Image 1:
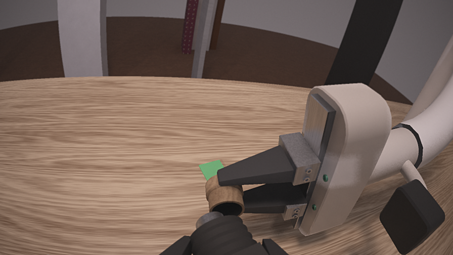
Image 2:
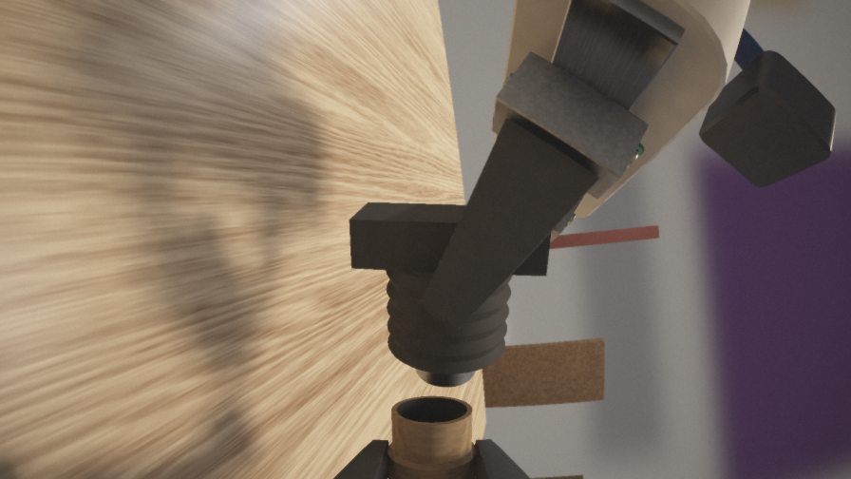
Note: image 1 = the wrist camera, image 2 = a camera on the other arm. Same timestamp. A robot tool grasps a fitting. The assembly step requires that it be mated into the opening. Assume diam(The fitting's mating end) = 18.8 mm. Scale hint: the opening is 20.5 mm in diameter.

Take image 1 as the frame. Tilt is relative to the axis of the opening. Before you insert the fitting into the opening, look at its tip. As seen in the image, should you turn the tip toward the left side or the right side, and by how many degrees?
The right side, 19.0 degrees
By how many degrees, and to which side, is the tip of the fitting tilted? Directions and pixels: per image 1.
19.0° to the left
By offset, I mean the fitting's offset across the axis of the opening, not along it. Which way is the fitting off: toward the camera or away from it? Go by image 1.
Toward the camera, 4 mm.
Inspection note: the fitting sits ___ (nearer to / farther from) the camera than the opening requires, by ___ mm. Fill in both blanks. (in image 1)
Nearer to, 4 mm
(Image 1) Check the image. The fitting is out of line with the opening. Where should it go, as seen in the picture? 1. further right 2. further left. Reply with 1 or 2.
1
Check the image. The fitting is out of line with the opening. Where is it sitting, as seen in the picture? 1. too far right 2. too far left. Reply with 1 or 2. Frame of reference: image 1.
2
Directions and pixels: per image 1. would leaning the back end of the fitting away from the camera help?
yes
